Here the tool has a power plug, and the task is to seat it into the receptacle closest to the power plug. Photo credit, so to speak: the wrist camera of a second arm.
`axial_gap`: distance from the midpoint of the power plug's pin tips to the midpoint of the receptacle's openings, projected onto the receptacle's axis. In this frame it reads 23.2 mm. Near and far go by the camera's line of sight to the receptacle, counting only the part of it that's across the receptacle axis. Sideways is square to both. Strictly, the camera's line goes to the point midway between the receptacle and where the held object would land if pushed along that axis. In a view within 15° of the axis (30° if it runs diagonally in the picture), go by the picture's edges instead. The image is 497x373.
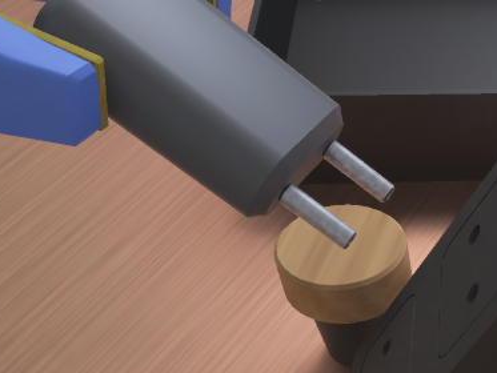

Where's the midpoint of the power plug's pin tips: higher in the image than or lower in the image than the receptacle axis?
Lower

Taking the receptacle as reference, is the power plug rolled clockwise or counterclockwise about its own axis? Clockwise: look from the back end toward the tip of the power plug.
Clockwise

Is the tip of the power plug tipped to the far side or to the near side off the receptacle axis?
Near side

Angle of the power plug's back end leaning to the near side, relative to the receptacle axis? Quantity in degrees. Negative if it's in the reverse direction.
-16

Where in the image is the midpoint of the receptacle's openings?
(473, 264)

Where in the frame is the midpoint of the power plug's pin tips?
(371, 217)

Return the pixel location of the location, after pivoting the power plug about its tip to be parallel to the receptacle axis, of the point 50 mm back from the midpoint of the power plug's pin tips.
(109, 87)

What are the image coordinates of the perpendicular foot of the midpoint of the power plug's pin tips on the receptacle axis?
(373, 214)

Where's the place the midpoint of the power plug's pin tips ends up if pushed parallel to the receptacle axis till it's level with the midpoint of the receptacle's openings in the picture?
(470, 267)
